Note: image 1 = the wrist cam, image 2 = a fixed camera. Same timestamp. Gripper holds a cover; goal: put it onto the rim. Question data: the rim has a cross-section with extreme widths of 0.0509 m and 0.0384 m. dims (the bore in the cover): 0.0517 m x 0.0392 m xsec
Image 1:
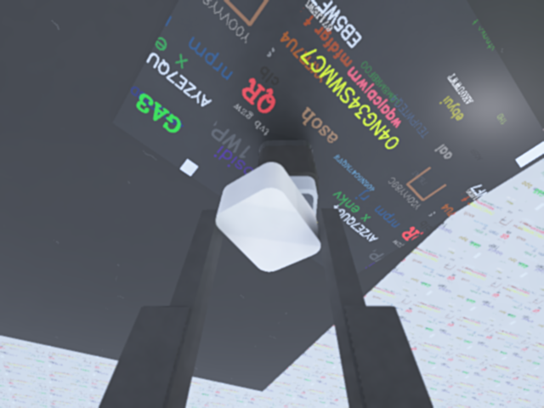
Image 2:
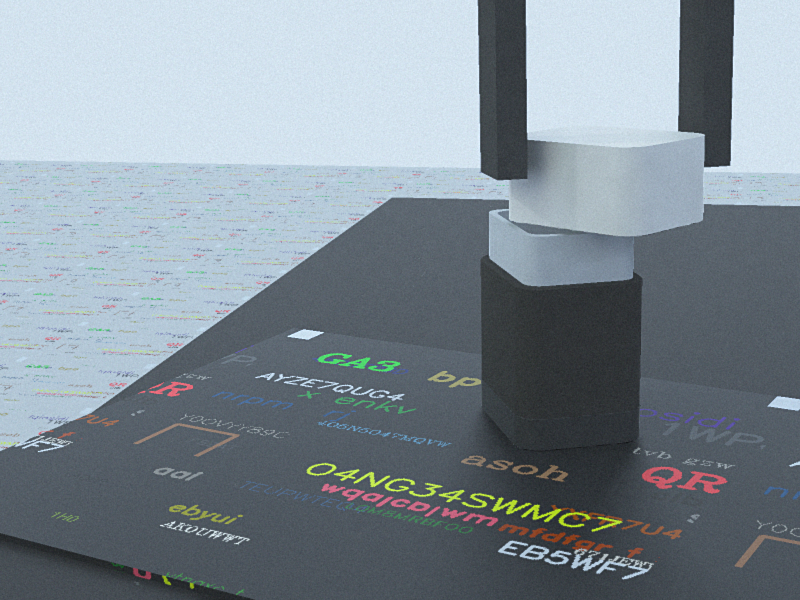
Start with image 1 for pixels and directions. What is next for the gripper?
Twist the cover 32° clockwise, as seen from its rear end. Move the cover 11.4 mm right and 13.9 mm to the far side. Then slide it straight on.
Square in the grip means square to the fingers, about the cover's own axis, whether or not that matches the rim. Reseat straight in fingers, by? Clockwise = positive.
+32°
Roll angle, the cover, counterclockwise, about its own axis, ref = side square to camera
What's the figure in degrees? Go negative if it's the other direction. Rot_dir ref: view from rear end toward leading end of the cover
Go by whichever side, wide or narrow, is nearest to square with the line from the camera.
34
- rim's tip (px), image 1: [287, 220]
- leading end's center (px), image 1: [270, 205]
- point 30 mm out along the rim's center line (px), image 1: [288, 251]
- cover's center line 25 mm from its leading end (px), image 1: [270, 231]
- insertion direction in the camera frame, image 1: [0.02, -0.60, 0.80]
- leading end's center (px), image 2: [604, 219]
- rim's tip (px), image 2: [559, 219]
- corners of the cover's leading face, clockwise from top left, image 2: [498, 220], [580, 202], [713, 219], [632, 239]
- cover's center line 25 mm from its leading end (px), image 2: [604, 145]
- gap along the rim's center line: 2.0 mm
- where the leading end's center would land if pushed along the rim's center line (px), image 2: [604, 225]
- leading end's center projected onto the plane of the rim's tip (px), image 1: [270, 204]
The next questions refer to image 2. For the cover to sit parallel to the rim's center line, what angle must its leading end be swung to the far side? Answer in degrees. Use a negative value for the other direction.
1
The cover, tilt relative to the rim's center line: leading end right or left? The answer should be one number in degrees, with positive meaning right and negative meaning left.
1
